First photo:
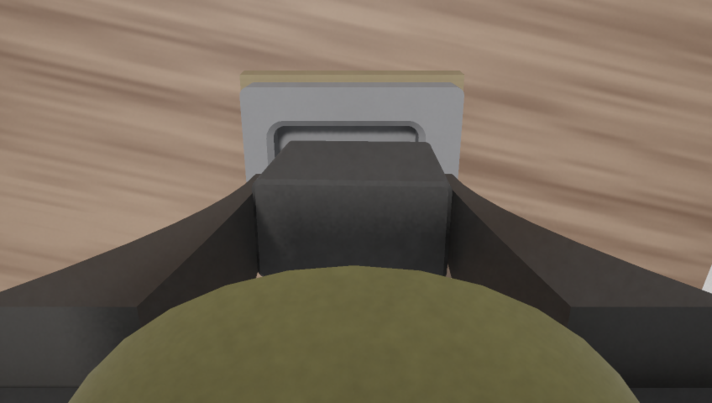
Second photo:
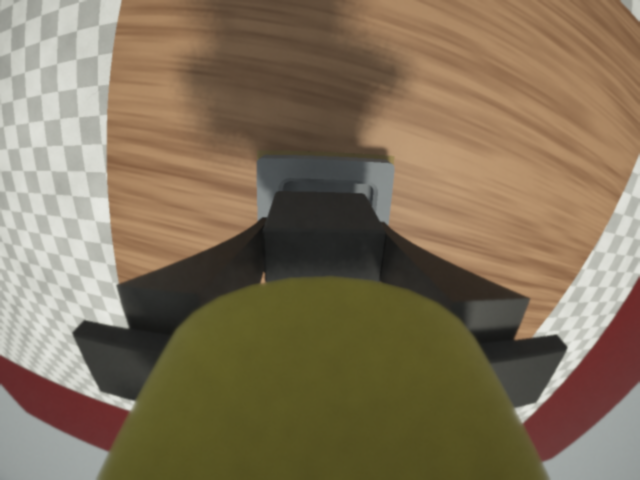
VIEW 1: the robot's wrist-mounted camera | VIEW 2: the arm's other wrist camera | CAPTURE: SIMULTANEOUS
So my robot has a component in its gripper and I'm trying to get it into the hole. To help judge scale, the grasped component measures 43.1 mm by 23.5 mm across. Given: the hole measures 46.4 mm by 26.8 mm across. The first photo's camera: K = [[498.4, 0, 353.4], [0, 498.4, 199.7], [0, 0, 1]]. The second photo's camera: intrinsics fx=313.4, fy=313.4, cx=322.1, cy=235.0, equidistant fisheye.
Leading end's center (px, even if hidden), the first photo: [358, 178]
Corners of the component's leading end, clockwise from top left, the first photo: [289, 142], [428, 144], [425, 213], [292, 211]
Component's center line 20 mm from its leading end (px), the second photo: [321, 231]
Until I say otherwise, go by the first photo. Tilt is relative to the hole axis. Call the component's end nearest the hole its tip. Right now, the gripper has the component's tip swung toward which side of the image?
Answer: Right
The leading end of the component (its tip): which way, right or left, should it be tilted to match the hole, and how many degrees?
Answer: Left, 2.7°
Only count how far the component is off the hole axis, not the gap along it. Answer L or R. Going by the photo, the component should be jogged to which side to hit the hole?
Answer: L
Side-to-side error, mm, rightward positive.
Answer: 3.8 mm
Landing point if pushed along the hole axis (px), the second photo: [320, 208]
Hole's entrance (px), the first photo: [346, 168]
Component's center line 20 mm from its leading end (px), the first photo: [355, 199]
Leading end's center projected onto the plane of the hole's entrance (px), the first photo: [358, 168]
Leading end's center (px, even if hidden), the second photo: [319, 214]
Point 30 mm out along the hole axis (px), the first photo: [344, 200]
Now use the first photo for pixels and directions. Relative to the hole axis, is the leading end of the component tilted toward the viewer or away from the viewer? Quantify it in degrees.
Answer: 2.2 degrees away
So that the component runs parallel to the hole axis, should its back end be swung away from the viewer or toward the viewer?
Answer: Away
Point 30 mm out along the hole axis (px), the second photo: [328, 230]
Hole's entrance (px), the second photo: [327, 208]
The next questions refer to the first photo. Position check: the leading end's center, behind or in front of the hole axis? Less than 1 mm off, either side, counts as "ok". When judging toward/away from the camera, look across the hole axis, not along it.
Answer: ok
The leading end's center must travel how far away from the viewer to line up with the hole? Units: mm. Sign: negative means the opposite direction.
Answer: -0.2
